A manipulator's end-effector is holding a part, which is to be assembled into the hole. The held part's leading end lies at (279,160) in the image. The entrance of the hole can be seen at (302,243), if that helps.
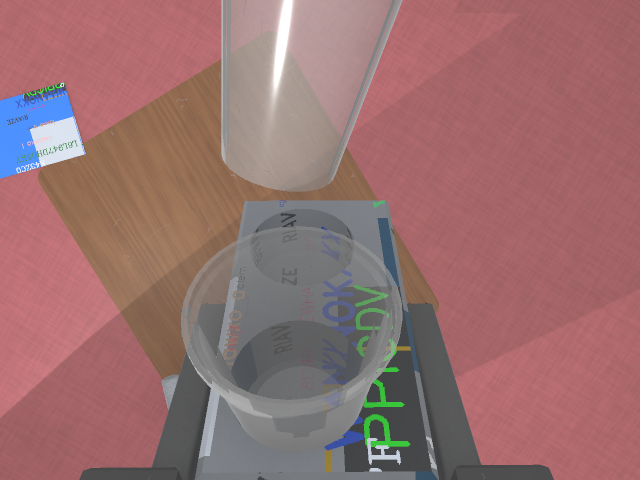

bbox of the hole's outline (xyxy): [249, 209, 354, 285]
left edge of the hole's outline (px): (249,246)
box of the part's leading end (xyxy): [221, 134, 334, 191]
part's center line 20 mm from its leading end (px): (295,79)
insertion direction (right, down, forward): [0.00, 0.70, 0.72]
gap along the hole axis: 31 mm
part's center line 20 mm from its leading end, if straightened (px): (273,82)
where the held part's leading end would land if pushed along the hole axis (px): (286,247)

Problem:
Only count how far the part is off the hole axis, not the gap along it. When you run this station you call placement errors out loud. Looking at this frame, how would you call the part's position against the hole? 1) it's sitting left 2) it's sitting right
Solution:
1

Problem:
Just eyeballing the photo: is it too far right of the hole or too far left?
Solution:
It's too far left.

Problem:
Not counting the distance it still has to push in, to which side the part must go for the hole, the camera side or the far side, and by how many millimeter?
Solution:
To the far side, 1 mm.

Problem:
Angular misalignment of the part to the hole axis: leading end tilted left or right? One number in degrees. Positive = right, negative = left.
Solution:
-13

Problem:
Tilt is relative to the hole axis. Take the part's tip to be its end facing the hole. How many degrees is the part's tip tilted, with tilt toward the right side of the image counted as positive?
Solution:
-13°

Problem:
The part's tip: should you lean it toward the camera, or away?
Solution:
away

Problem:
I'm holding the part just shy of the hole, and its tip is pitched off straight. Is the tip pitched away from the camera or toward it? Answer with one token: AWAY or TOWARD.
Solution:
TOWARD
